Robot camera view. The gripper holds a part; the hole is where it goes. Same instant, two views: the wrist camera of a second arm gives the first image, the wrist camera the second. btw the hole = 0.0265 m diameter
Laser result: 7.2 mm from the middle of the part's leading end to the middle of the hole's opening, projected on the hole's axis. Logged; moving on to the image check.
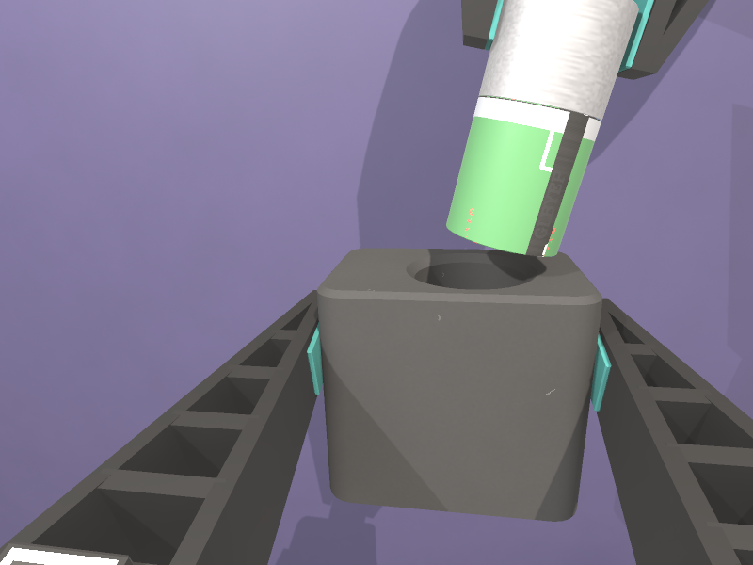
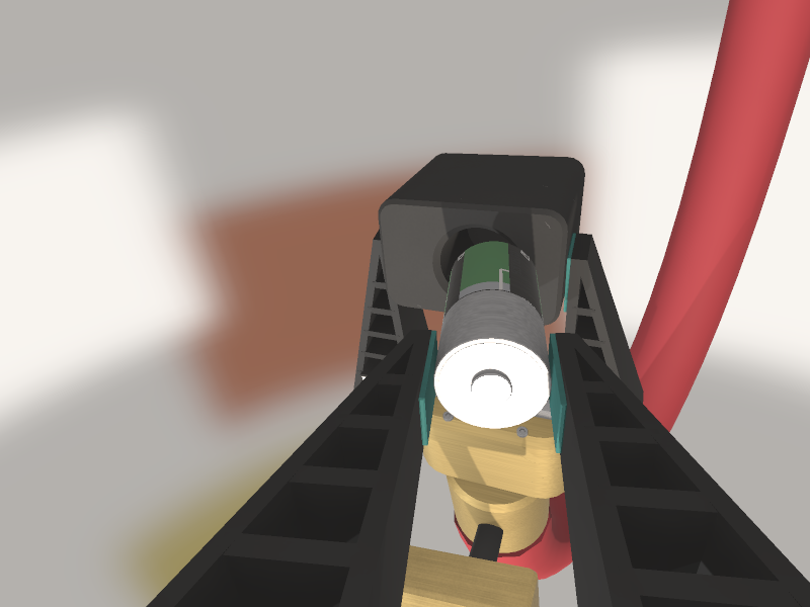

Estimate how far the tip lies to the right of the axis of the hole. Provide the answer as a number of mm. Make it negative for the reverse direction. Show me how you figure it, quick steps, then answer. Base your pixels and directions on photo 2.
Tip at [493, 279], hole at [477, 268]
Gap along the axis ≈ 7.2 mm
Pushed straight in, it lands at [498, 269]
Its miss has a component of 18.5 px to the right
Scale that way ≈ 3.17 px/mm
Offset = 18.5 / 3.17 = 5.8 mm
=> 5.8

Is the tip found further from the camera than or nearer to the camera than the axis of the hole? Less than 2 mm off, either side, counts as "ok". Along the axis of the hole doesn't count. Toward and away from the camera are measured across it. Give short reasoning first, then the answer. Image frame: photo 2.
Photo 2: tip at [493, 279], hole at [477, 268]
Photo 1: tip at [500, 239], hole at [470, 269]
Let g be the gap along the axis, d the offset away from photo 2's camera, and s the offset to the right in photo 2
s ≈ 5.8 mm
In photo 2 it looks 0.7 mm out along the axis: 0.52 g + 0.86 d - 0.03 s = 0.7
In photo 1 it looks 7.1 mm out along the axis: 0.96 g - 0.26 d - 0.11 s = 7.1
Solving: g = 7.2 mm, d = -3.3 mm
=> nearer

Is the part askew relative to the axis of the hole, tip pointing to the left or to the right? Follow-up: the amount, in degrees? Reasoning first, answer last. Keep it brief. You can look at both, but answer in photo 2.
Tip at [493, 279]
50 mm back along its center line: [491, 386]
If it were straight, that would be at [441, 382]
The difference has a component of 45.1 px to the right
At about 4.5 px/mm, that's 45.1 / 4.5 = 10.0 mm
Its back end leans asin(10.0 / 50) = 12° that way, so its tip points to the left
=> 12° left

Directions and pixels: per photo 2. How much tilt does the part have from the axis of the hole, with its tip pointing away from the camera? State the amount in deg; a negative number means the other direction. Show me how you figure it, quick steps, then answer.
Tip at [493, 279]
50 mm back along its center line: [491, 386]
If it were straight, that would be at [441, 382]
The difference has a component of 16.6 px nearer to the camera
At about 3.28 px/mm, that's 16.6 / 3.28 = 5.1 mm
Its back end leans asin(5.1 / 50) = 6° that way, so its tip points further from the camera
=> 6
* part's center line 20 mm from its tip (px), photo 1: [525, 152]
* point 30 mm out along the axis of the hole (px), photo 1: [474, 137]
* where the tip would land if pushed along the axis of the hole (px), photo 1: [498, 269]
